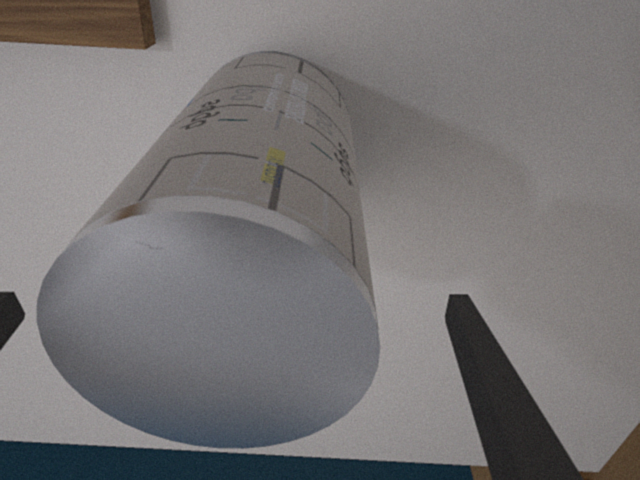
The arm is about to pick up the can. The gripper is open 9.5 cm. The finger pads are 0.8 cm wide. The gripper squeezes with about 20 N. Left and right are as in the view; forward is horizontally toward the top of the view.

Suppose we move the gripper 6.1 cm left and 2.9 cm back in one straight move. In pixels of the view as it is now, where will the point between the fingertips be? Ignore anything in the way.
(12, 384)

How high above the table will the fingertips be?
10.8 cm

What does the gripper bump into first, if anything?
The can

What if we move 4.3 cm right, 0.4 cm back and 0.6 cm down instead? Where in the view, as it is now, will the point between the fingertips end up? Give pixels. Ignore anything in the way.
(417, 298)

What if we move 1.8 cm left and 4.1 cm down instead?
(196, 210)
